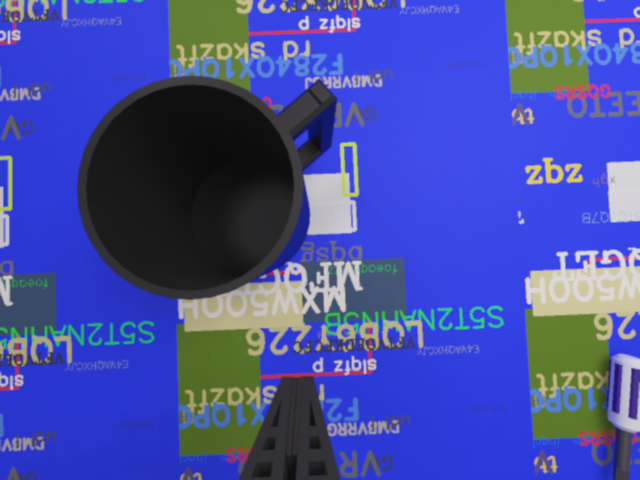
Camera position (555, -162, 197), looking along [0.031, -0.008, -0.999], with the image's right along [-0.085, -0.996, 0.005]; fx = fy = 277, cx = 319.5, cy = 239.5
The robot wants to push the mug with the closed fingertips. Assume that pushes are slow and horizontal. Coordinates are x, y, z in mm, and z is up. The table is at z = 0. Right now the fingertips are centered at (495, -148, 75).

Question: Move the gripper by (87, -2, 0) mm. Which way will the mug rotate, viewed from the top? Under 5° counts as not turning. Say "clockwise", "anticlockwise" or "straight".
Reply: anticlockwise

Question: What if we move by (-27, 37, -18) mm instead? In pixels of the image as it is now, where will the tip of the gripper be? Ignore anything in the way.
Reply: (231, 434)

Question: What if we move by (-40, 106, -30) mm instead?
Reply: (111, 455)
